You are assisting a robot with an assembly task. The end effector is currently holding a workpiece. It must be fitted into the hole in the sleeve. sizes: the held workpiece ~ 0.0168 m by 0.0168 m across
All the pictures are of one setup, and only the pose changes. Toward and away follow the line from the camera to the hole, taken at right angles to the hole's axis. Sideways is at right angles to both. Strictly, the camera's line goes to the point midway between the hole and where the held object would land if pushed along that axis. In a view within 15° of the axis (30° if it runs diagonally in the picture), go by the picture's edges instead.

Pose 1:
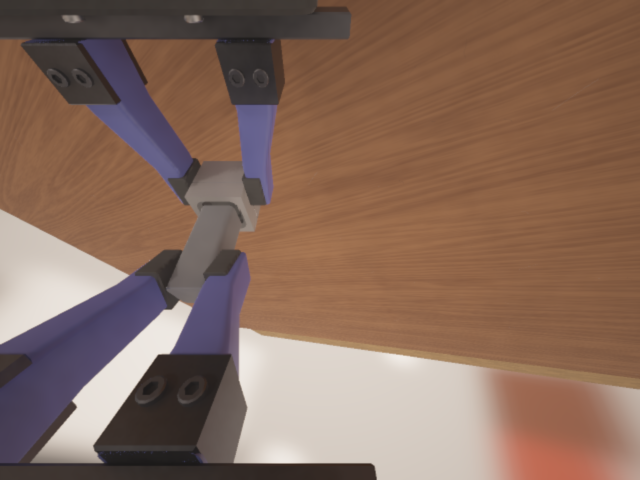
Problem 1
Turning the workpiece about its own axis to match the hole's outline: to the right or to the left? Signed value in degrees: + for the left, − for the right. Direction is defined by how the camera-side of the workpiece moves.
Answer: 0
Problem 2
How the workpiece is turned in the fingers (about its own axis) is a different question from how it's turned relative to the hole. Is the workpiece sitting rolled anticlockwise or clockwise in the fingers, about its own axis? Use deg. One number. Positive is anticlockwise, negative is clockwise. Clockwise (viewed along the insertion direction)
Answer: 0

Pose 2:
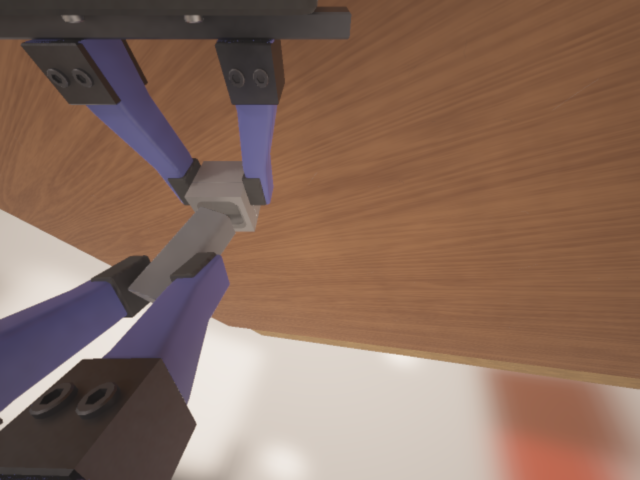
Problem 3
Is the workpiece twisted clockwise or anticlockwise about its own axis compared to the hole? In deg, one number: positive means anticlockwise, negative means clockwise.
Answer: -5
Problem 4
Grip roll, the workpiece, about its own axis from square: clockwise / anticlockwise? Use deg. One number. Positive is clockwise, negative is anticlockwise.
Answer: +10

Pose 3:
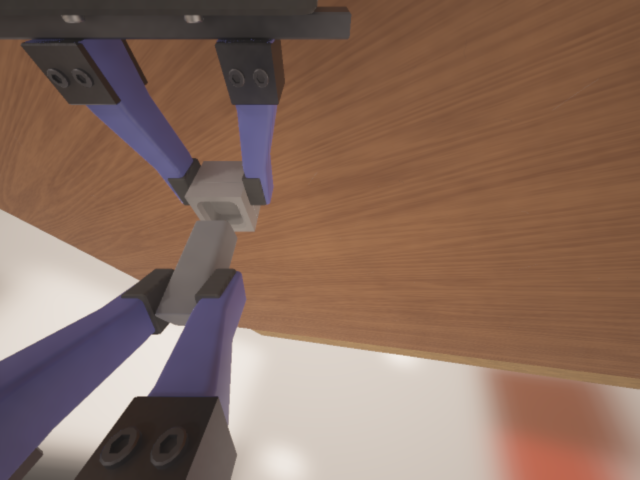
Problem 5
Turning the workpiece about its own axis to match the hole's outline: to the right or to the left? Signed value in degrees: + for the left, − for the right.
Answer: 0
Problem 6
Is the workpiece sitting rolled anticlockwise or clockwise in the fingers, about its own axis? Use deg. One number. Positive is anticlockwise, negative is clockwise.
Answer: 0

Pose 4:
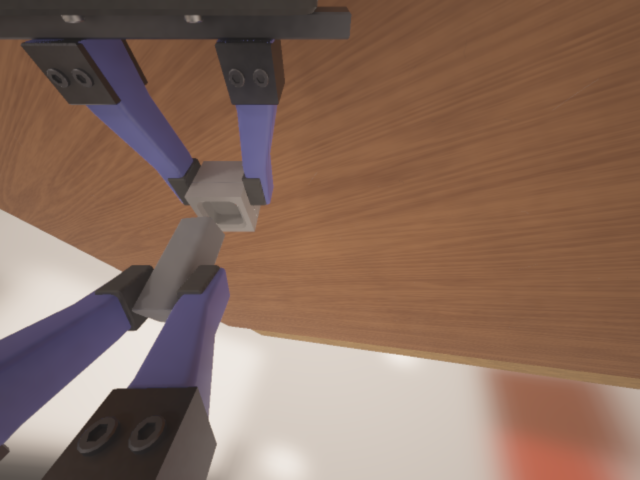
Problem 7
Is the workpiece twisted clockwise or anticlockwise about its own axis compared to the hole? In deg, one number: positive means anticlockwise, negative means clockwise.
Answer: +8
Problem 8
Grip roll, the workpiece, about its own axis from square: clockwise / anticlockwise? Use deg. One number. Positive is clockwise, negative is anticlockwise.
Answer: -11

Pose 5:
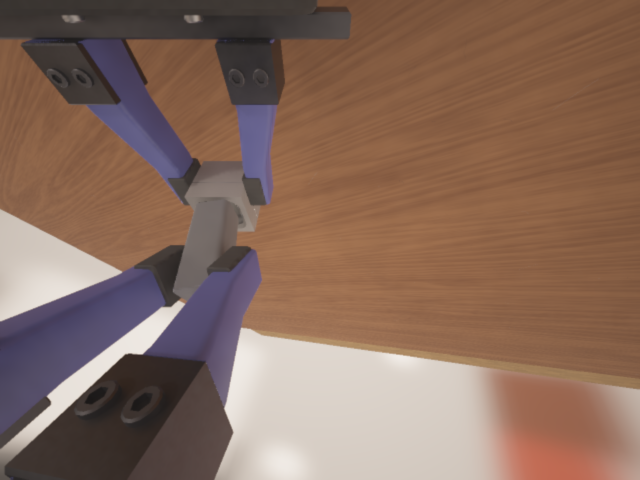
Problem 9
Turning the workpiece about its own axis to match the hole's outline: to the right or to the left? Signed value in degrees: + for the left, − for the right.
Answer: -3
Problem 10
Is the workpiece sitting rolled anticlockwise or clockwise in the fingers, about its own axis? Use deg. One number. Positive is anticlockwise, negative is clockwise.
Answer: -4

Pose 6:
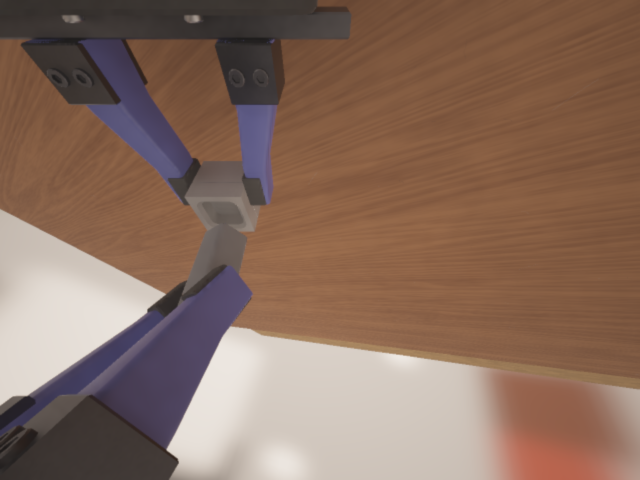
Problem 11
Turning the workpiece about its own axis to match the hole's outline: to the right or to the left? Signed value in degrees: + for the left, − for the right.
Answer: -33
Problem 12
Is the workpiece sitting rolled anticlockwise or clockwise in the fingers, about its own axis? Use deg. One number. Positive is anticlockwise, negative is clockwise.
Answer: 0

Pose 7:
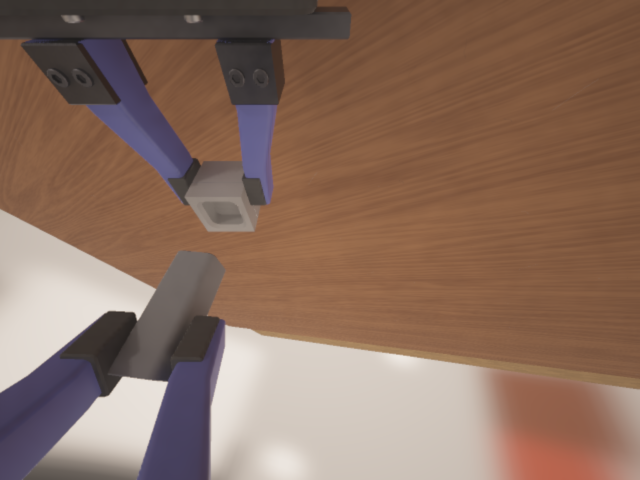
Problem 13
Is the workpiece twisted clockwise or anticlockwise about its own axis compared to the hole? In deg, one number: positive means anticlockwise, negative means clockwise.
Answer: 0
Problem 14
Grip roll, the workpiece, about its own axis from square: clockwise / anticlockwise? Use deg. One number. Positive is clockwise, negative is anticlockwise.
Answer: -12

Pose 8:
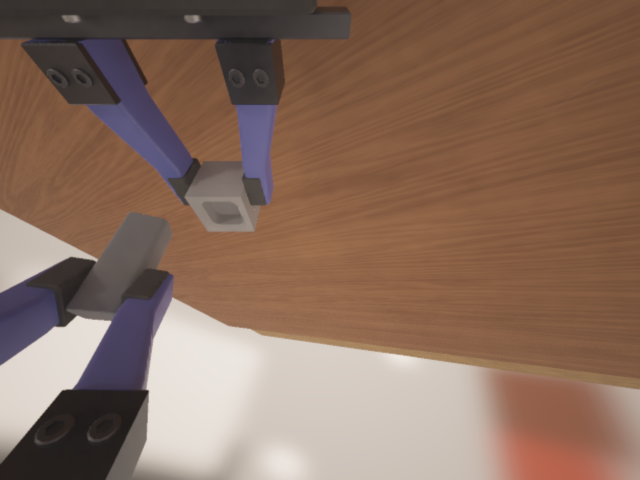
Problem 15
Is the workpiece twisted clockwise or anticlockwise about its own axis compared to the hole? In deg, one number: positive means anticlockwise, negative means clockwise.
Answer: -22
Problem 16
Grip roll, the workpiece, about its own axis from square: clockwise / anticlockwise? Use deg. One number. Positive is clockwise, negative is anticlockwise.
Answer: 0
